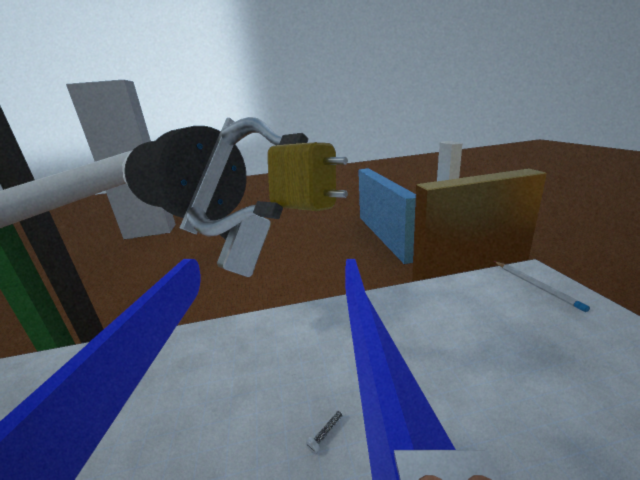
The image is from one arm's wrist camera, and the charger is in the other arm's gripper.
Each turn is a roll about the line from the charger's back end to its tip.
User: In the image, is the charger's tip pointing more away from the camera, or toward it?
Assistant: toward
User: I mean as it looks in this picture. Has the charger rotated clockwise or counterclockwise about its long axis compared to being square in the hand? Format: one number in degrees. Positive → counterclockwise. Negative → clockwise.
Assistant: 31
